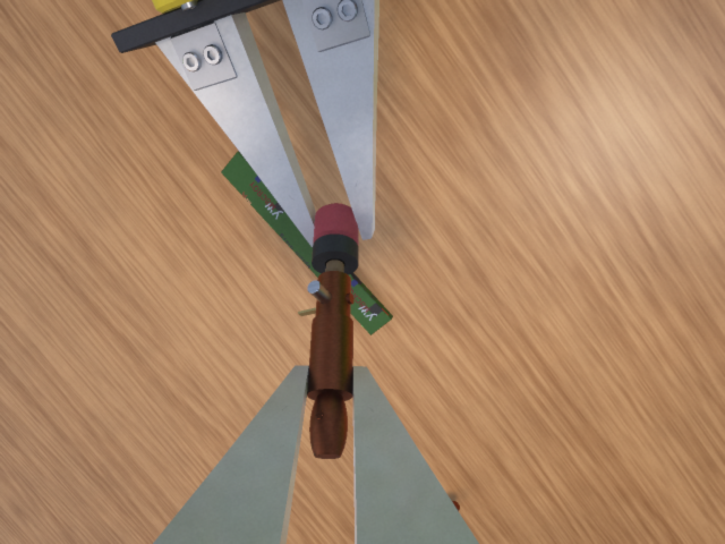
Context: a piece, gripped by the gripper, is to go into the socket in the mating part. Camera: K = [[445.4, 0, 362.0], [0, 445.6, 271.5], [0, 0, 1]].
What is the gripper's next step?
It's lined up and straight, so slide it straight in.
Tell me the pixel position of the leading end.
[335, 264]
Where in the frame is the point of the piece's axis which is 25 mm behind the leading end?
[332, 326]
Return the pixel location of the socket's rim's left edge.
[324, 263]
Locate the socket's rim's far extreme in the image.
[334, 269]
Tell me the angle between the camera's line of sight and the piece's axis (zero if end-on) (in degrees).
57°
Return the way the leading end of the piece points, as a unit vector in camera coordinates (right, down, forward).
[0.00, -0.84, 0.54]
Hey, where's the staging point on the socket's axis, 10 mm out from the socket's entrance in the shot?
[334, 287]
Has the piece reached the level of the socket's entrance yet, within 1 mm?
yes
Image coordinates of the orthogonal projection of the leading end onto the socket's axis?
[335, 264]
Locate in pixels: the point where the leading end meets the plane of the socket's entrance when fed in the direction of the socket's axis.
[335, 264]
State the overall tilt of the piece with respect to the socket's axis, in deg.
0°
